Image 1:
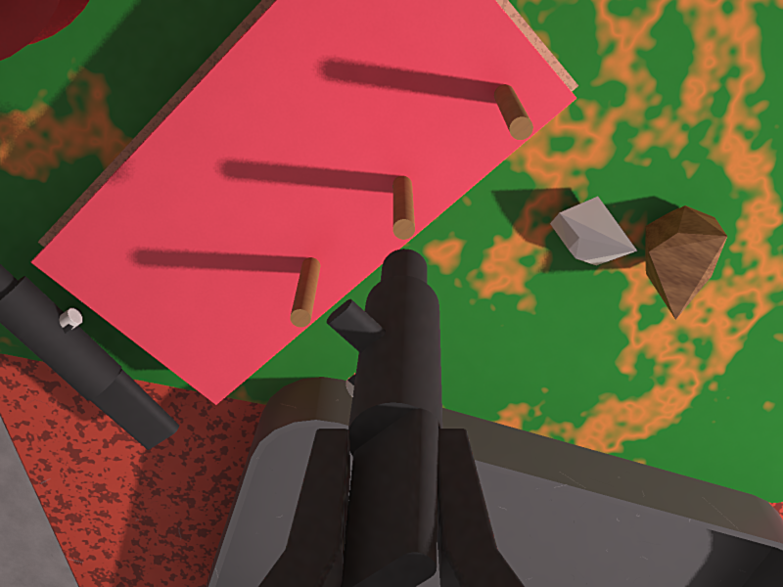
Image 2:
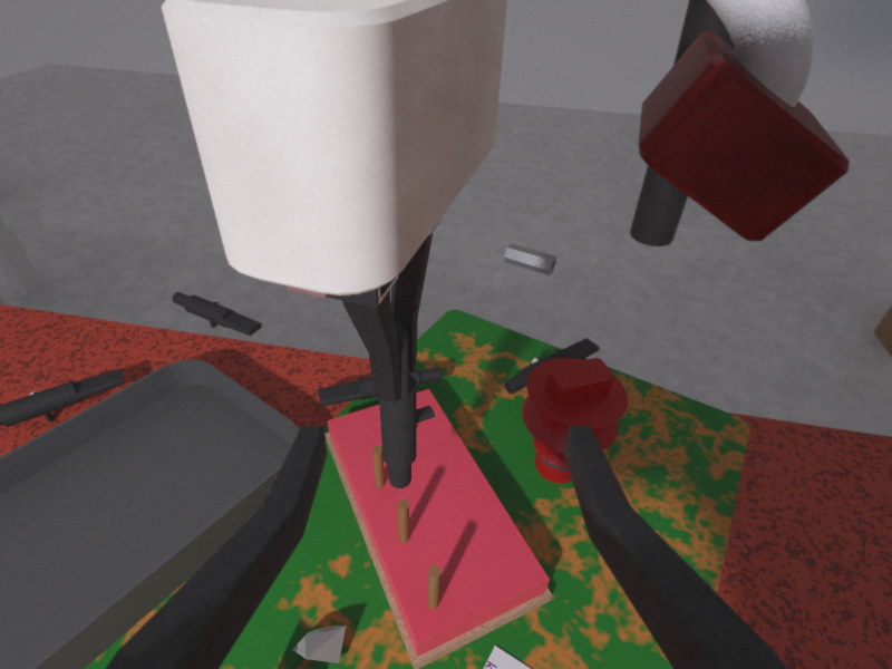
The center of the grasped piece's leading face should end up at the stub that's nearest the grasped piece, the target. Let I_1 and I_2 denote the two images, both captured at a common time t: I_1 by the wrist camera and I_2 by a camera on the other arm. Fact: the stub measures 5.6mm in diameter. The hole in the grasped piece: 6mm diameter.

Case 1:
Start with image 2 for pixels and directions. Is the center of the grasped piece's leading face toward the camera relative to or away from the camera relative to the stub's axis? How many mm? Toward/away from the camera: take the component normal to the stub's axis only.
Away, 0.6 mm
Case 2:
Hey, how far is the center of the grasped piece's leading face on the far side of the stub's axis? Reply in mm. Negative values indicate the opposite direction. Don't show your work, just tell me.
0.6
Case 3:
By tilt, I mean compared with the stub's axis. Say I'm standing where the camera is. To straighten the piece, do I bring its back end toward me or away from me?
Toward
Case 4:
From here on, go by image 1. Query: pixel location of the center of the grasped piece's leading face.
(404, 268)
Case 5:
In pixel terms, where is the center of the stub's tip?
(403, 229)
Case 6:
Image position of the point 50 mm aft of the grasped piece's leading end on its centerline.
(397, 402)
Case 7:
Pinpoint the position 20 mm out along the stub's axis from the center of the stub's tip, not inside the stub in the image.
(405, 265)
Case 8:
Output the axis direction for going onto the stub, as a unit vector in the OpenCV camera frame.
[0.00, -0.48, 0.88]
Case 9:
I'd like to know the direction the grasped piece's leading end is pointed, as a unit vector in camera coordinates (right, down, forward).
[0.04, -0.49, 0.87]
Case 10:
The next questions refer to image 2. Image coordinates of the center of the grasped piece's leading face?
(400, 479)
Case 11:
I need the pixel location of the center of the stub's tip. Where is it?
(403, 504)
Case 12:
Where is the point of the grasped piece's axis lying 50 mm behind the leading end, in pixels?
(398, 403)
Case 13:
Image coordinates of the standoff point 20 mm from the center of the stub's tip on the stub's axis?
(402, 480)
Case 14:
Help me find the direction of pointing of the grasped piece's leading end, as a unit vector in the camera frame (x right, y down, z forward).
[-0.03, 0.81, 0.59]
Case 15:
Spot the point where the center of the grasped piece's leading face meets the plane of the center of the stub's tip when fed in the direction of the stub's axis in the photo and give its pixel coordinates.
(401, 503)
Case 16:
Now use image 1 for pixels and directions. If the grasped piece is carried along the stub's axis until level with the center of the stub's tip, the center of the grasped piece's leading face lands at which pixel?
(403, 233)
